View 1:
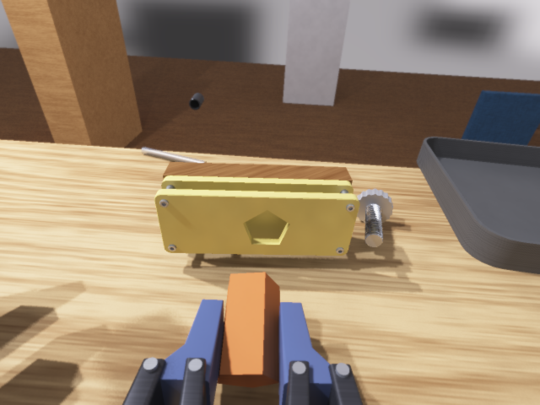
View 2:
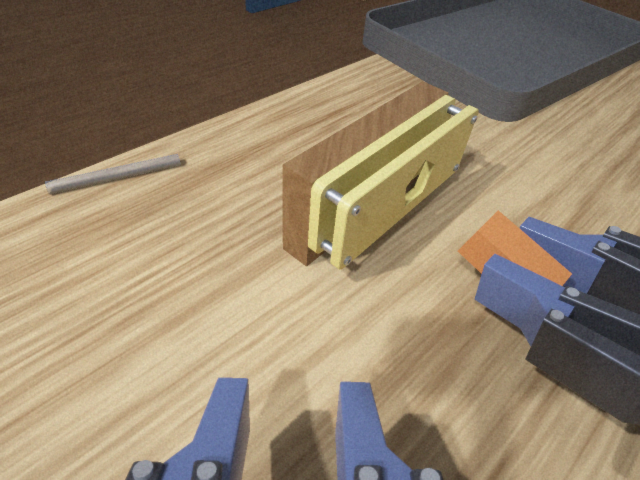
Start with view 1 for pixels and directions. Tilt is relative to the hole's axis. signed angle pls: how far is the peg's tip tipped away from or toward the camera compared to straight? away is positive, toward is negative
-14°

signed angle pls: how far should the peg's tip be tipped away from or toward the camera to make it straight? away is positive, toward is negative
+14°

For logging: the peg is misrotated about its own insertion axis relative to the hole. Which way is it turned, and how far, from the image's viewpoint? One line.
clockwise 26 degrees

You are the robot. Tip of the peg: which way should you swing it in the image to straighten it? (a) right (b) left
b

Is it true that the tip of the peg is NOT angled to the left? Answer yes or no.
yes

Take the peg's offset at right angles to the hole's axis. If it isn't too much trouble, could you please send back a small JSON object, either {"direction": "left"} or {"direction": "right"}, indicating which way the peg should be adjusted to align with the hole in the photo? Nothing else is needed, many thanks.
{"direction": "right"}

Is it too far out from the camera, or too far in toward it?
Too far out from the camera, 2.1 mm.

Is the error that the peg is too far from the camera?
Yes

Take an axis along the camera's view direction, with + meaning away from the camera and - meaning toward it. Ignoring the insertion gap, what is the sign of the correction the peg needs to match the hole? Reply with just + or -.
-
